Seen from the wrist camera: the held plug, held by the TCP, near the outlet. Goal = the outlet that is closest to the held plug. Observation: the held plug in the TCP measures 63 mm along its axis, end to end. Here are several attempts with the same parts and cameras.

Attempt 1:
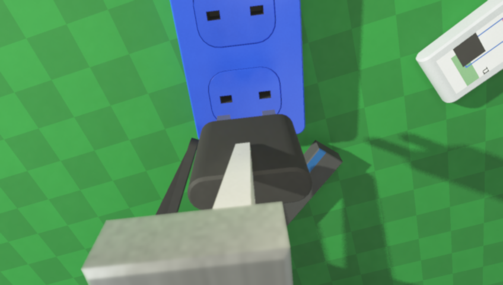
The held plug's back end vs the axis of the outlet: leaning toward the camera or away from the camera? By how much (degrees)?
0.0°
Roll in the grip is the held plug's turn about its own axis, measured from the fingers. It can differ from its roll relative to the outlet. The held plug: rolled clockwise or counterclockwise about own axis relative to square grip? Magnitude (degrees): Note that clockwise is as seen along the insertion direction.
0.0°
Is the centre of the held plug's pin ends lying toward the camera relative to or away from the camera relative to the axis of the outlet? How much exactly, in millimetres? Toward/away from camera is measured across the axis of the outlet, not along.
0.0 mm
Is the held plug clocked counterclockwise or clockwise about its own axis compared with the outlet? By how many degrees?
0.0°
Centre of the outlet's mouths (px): (245, 97)
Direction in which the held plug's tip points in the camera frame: [-0.03, -0.47, 0.88]
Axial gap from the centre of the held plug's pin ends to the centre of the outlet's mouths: 26.8 mm

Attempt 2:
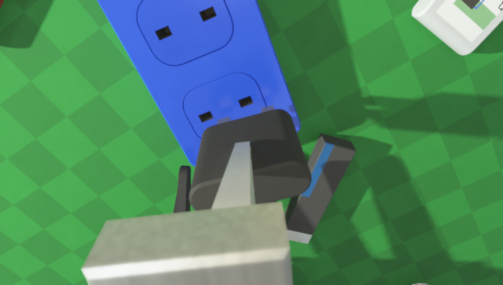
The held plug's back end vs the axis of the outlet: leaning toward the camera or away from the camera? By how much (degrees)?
Toward, 1.0°
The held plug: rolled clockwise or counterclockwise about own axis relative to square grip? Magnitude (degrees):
Counterclockwise, 8.9°
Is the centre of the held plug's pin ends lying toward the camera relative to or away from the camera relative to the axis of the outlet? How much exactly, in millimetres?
Away, 0.2 mm
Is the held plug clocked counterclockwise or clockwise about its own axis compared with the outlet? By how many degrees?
Clockwise, 6.3°
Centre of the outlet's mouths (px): (225, 109)
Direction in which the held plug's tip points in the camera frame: [-0.03, -0.47, 0.88]
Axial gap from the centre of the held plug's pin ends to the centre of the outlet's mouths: 6.5 mm
